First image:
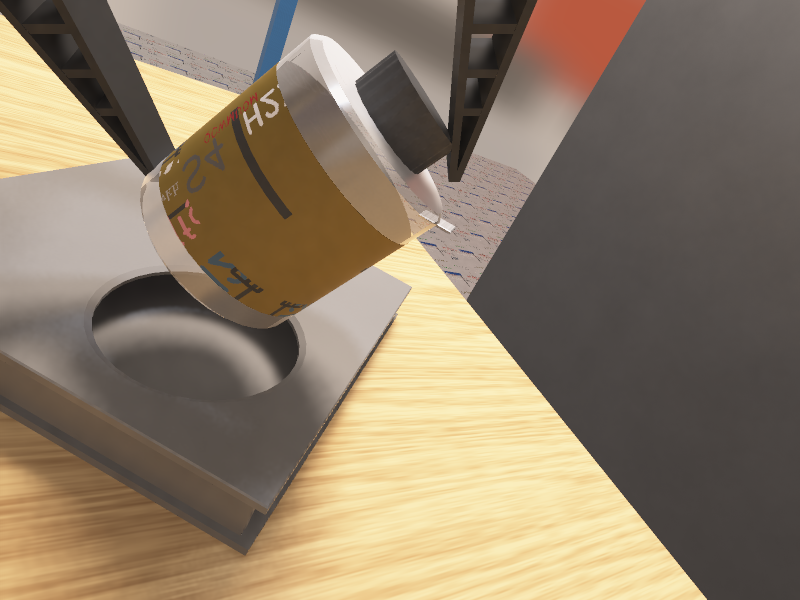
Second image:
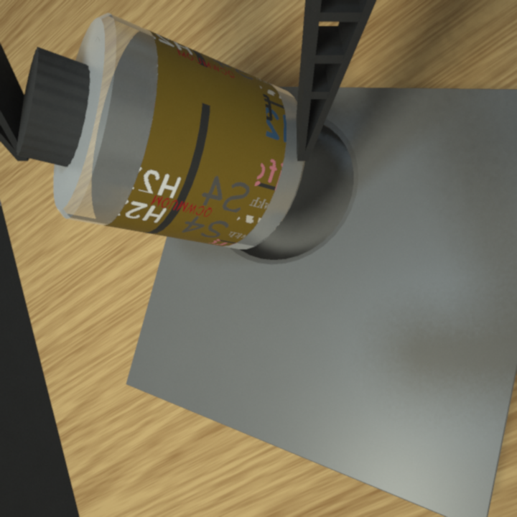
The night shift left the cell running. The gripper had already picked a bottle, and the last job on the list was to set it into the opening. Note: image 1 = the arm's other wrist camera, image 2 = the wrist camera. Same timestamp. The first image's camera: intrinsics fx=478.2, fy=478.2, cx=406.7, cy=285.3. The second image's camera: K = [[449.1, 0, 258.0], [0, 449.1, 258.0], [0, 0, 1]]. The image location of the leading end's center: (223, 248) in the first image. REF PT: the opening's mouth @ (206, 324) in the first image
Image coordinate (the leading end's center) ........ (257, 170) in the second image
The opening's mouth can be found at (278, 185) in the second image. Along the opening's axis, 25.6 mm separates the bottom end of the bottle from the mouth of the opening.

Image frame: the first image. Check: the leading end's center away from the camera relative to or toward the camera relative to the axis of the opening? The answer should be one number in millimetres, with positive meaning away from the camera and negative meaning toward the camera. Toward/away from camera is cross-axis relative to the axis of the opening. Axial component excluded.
4

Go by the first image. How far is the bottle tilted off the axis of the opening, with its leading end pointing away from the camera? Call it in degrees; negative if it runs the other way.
7.4

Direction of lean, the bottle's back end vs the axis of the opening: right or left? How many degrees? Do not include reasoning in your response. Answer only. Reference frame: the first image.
Right, 29.7°

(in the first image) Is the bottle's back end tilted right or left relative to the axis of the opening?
Right
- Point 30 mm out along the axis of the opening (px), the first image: (231, 244)
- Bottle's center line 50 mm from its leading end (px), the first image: (356, 151)
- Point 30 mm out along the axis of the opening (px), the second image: (245, 156)
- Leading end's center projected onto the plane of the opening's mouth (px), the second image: (284, 194)
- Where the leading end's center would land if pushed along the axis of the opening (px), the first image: (203, 314)
